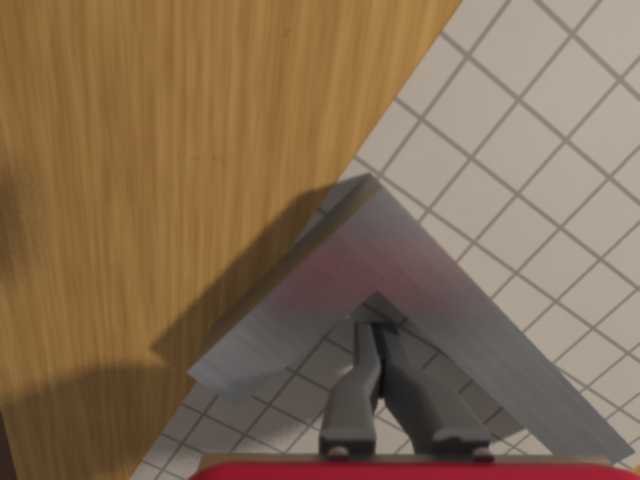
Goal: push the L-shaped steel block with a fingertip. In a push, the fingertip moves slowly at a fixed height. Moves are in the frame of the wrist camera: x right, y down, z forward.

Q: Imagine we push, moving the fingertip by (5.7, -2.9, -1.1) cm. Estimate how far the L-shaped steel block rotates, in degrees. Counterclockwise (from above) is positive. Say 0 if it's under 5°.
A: 0
